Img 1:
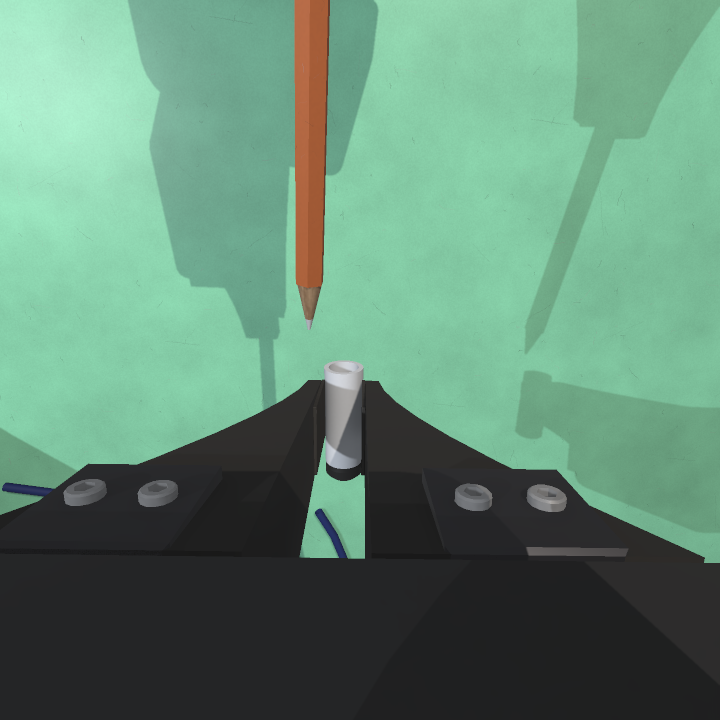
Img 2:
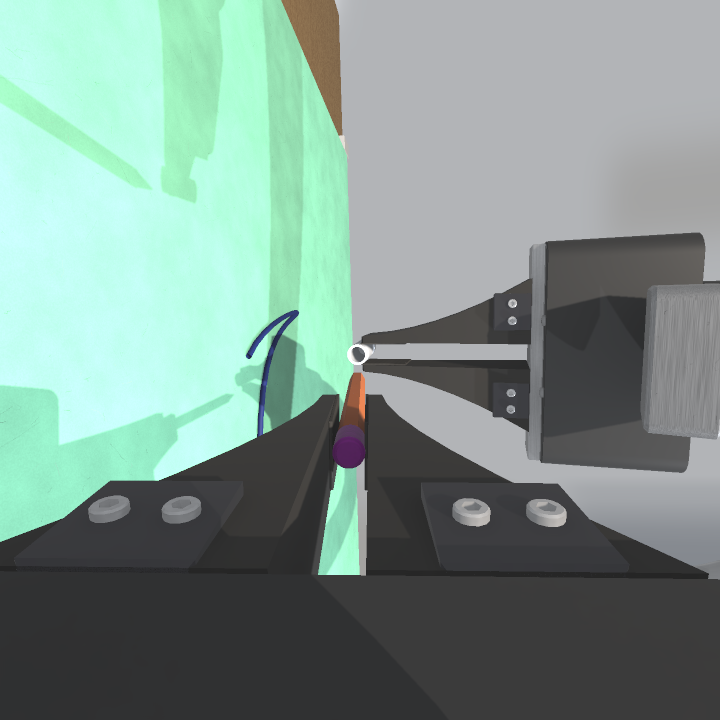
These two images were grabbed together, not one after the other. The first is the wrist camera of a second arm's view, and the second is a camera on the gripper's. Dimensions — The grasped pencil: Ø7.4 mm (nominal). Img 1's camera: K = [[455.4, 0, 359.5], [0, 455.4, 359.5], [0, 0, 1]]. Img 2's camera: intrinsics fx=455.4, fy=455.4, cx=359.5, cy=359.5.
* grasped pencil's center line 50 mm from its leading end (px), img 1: (311, 116)
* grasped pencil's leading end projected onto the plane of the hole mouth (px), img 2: (361, 371)
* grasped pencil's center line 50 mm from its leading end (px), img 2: (355, 392)
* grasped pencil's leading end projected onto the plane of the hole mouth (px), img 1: (310, 369)
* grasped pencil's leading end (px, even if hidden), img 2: (357, 375)
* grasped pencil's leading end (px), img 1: (309, 329)
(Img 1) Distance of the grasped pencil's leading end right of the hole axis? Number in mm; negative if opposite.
-9.2
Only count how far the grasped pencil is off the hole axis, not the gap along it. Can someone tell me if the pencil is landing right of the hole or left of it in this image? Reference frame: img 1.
It's landing left of it.
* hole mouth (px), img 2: (357, 354)
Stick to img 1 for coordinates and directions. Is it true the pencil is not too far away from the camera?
Yes
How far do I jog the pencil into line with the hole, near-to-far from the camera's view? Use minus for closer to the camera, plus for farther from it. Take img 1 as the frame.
+1.1 mm
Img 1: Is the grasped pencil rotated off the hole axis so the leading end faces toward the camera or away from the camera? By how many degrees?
away, 9 deg
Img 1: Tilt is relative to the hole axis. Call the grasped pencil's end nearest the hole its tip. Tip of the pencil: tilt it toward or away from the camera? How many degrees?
Toward, 9°
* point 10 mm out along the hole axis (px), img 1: (343, 332)
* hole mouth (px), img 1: (343, 367)
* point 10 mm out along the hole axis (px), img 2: (354, 357)
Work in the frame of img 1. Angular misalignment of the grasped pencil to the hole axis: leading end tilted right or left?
left
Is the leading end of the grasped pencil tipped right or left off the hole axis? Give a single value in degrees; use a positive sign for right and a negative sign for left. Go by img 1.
-2
